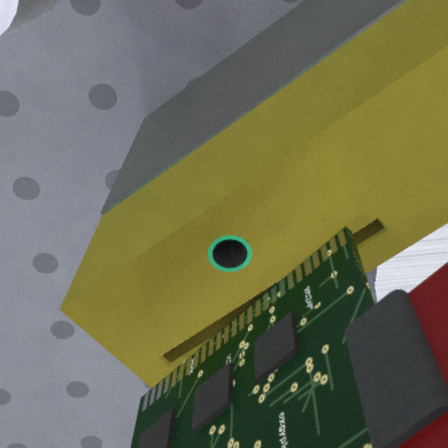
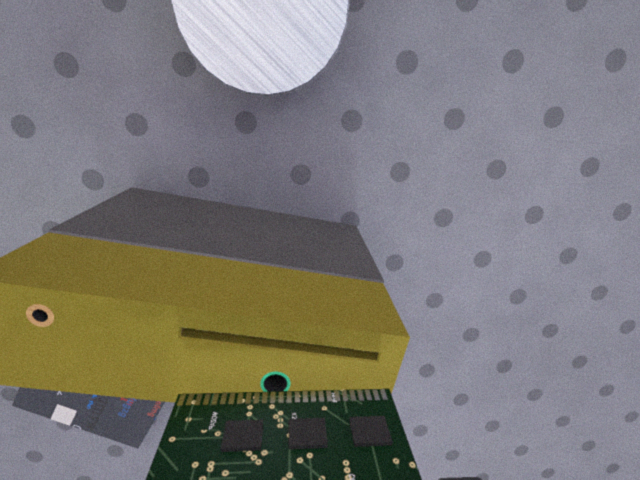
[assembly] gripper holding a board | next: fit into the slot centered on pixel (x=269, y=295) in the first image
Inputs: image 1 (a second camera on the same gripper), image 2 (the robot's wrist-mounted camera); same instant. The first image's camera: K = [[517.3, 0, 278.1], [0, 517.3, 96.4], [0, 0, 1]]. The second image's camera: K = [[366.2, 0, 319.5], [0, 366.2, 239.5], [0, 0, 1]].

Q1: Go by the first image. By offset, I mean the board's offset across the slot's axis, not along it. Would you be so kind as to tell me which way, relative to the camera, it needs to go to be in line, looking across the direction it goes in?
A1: Away from the camera

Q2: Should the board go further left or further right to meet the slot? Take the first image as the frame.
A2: right

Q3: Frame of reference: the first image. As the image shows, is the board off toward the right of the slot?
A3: No

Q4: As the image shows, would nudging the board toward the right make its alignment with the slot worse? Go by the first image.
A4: No

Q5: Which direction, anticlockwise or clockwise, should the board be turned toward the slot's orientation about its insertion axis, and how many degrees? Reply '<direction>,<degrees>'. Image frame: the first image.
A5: clockwise,8.8

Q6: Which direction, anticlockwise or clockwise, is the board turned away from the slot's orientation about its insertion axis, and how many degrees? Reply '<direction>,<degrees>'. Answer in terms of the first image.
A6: anticlockwise,8.8

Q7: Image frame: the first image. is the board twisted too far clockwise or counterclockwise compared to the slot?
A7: counterclockwise
